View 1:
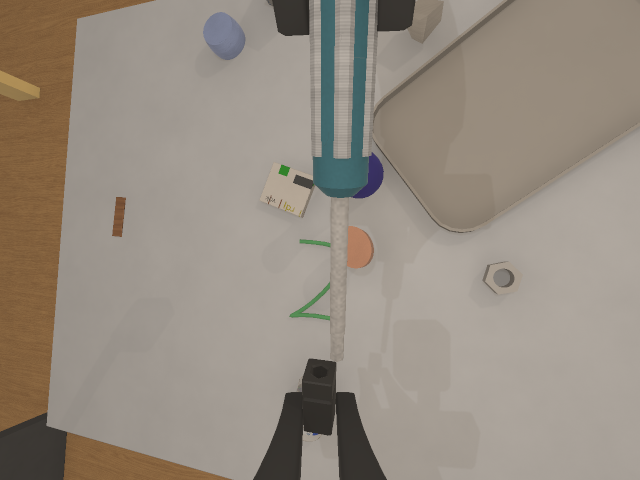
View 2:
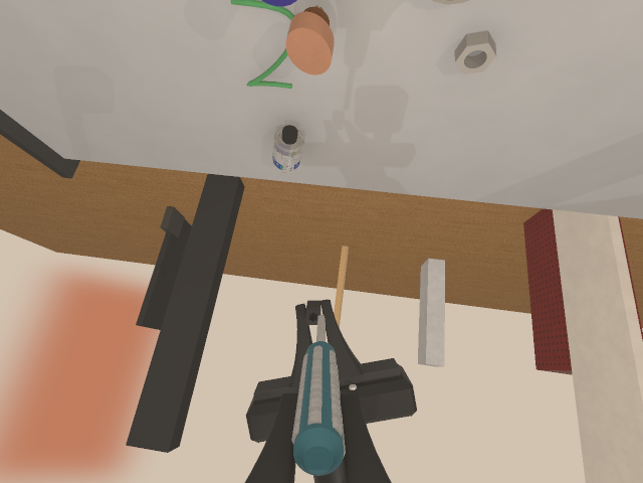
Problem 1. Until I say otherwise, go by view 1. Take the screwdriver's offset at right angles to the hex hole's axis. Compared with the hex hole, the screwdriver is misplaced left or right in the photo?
Right
